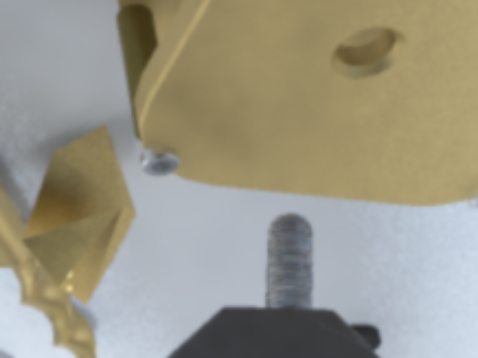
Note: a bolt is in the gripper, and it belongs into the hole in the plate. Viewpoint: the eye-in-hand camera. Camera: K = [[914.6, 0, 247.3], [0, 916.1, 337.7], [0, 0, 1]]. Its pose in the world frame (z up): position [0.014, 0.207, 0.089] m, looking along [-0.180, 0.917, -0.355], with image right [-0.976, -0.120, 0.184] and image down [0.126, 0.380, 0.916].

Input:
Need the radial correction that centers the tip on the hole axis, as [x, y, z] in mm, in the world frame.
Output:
[-6.3, -25.5, 0.0]

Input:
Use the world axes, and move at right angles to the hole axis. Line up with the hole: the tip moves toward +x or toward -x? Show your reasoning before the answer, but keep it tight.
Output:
Move to the right ≈ 14.4 mm, along [-0.94, -0.33, 0.00]
Move further from the camera ≈ -22.0 mm, along [-0.33, 0.94, 0.00]
x: 14.4 × -0.94 + -22.0 × -0.33 = -6.3 mm
Final answer: -x

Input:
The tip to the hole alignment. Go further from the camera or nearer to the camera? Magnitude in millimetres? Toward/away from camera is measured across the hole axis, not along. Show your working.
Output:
Tip at (290, 229), hole at (368, 53)
Gap along the axis ≈ 7.6 mm
Pushed straight in, it lands at (279, 181)
Its miss has a component of 97.3 px further from the camera
Scale that way ≈ 4.43 px/mm
Offset = 97.3 / 4.43 = 22.0 mm
Final answer: 22.0 mm nearer

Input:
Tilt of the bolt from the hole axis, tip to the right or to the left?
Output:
Right

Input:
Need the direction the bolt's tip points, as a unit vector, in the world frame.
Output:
[-0.26, 0.35, -0.90]

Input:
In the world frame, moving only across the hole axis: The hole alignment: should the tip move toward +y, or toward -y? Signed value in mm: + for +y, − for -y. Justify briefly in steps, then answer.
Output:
Move to the right ≈ 14.4 mm, along [-0.94, -0.33, 0.00]
Move further from the camera ≈ -22.0 mm, along [-0.33, 0.94, 0.00]
y: 14.4 × -0.33 + -22.0 × 0.94 = -25.4 mm
Final answer: -25.4

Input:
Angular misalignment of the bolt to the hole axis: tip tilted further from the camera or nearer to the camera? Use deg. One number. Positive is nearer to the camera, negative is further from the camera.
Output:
-25

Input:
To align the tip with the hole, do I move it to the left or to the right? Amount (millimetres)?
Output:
14.4 mm right

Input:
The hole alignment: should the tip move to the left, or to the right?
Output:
Right

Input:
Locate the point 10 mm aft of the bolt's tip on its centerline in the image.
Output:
(289, 280)

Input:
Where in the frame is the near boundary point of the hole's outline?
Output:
(365, 35)

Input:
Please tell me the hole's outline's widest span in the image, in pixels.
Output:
61

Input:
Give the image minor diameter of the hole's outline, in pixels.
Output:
36

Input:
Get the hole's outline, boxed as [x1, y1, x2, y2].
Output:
[339, 33, 397, 72]

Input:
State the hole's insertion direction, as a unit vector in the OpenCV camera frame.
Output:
[-0.18, -0.92, 0.36]

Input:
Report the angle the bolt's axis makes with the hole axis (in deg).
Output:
26

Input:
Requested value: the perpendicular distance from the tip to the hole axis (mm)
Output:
26.3
